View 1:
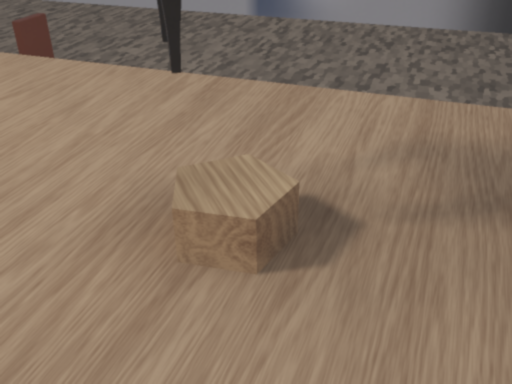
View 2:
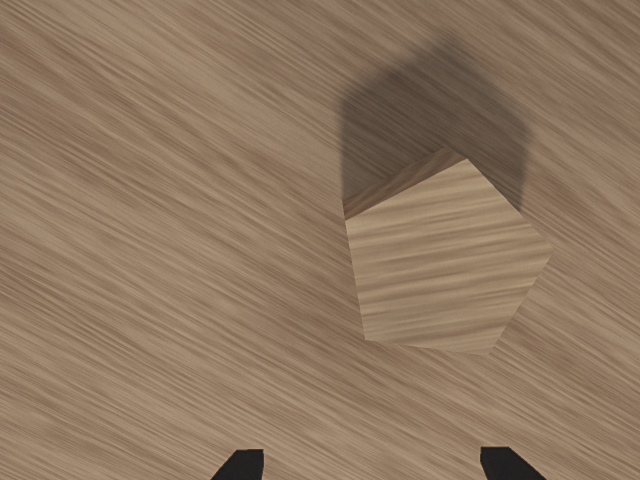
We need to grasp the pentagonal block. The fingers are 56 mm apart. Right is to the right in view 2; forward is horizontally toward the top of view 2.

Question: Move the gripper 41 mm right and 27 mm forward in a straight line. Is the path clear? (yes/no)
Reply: yes
